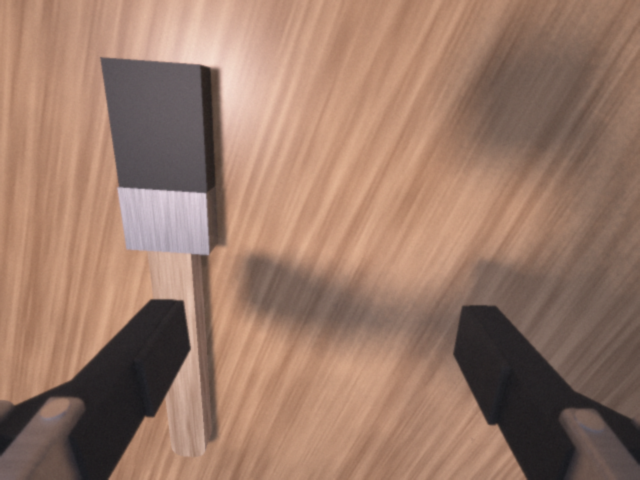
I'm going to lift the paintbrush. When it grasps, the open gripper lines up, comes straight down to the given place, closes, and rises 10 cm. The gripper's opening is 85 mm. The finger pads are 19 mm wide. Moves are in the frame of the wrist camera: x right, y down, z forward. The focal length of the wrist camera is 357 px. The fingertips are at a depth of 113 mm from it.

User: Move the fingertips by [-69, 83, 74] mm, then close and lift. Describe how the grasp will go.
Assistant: The fingers miss it, and close on air.

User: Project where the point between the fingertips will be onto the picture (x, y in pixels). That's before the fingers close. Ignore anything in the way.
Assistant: [189, 451]

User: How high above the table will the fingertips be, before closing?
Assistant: 15 mm
